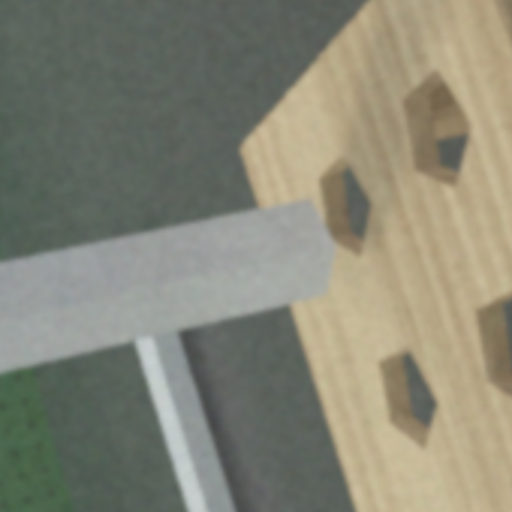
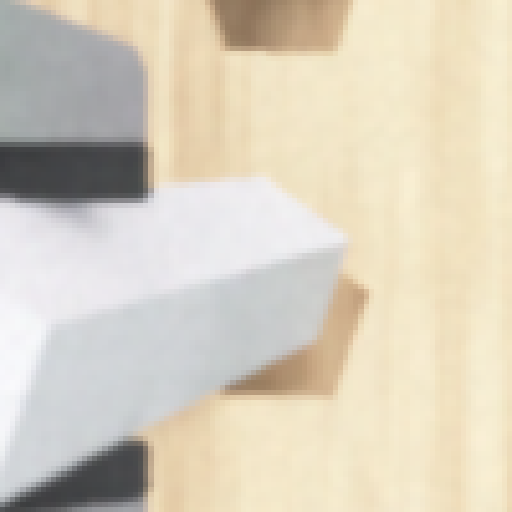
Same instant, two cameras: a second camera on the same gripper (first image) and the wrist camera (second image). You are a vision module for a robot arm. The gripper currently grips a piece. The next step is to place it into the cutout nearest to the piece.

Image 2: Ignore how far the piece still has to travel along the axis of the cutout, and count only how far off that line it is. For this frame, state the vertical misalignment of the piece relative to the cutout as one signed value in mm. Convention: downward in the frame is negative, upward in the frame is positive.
+3.5 mm
